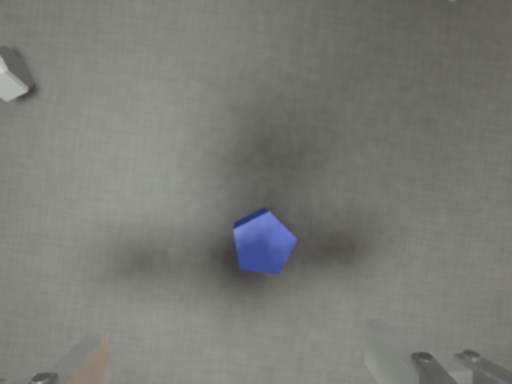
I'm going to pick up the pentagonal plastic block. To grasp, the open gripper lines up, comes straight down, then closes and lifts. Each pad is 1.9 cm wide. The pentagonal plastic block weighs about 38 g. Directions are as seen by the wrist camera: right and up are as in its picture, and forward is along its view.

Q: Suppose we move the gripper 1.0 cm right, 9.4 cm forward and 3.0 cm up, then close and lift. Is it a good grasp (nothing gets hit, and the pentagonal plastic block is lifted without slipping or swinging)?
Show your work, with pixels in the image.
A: Open fingertips: [186, 241] and [333, 237]
Their height above the table: 2.2 cm
Way in: clear.
The fingers overlap it by 1.2 cm from their tips.
Width at the pads: 4.2 cm
Once gripped, the pads press on it head-on.
Weight: about 38 g
Center of mass: [261, 239], 0.2 cm horizontally from the middle of where it's gripped
The pads can hold that.
Answer: Yes.
